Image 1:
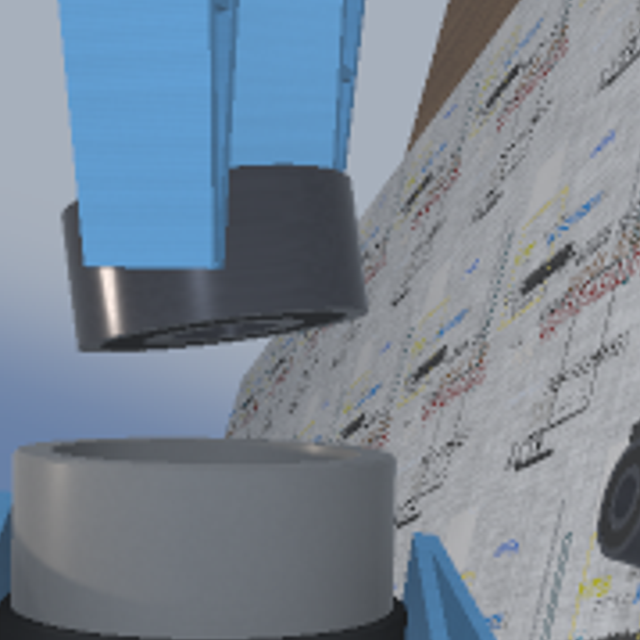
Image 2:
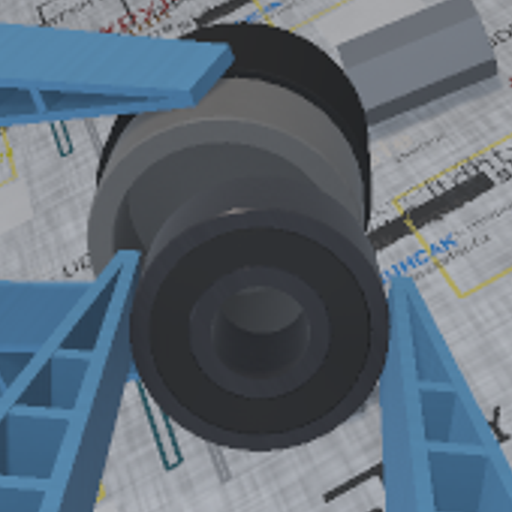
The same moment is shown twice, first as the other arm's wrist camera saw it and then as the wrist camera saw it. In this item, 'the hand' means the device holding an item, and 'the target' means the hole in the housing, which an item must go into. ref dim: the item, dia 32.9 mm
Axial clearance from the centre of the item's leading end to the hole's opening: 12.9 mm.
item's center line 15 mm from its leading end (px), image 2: [260, 332]
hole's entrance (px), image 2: [226, 246]
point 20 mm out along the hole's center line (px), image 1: [210, 265]
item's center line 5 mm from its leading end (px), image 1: [218, 287]
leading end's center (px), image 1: [224, 331]
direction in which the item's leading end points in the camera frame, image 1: [0.13, 0.99, -0.06]
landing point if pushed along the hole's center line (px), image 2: [266, 246]
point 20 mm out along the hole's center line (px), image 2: [214, 317]
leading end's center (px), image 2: [262, 290]
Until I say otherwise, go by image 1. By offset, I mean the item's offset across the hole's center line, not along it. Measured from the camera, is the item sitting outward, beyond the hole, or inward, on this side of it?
Outward
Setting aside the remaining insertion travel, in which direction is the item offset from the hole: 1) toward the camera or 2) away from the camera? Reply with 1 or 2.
2
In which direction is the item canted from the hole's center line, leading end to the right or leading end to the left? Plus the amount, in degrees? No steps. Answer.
right, 8 degrees
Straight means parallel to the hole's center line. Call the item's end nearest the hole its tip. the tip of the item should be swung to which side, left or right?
left
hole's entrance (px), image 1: [206, 450]
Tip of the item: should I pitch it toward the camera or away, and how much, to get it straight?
Away, 5°
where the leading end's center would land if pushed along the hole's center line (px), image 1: [221, 446]
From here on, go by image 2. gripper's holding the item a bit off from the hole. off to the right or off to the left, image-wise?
to the right
